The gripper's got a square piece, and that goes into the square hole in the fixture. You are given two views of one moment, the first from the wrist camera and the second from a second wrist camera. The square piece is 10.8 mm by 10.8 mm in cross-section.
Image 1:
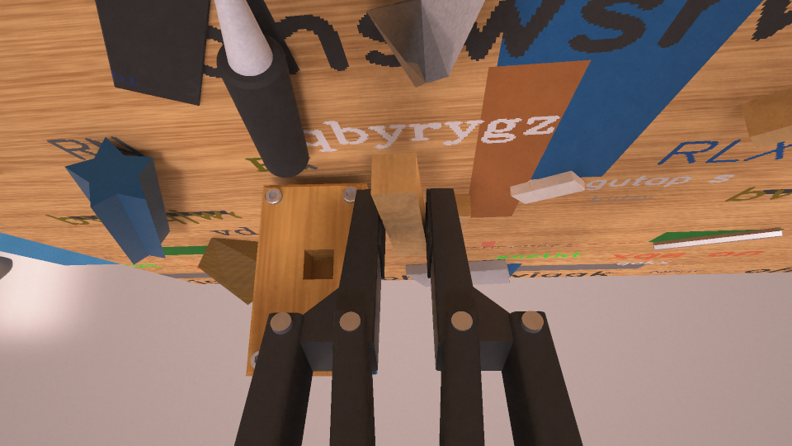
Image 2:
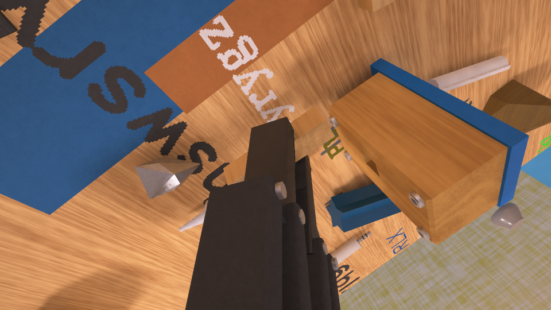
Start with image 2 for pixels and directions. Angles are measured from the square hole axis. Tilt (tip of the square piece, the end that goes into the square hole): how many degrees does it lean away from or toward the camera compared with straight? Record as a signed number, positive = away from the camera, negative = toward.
-7°

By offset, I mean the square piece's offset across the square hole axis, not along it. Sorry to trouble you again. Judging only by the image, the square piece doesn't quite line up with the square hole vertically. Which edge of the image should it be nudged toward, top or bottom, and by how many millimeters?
Bottom, 27 mm

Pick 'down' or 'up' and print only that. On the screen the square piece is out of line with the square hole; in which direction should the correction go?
down

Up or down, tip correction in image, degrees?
Up 2°

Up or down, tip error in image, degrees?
Down 2°

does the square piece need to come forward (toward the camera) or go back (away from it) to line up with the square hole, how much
back, 23 mm

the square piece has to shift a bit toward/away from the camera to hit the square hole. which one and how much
away, 23 mm
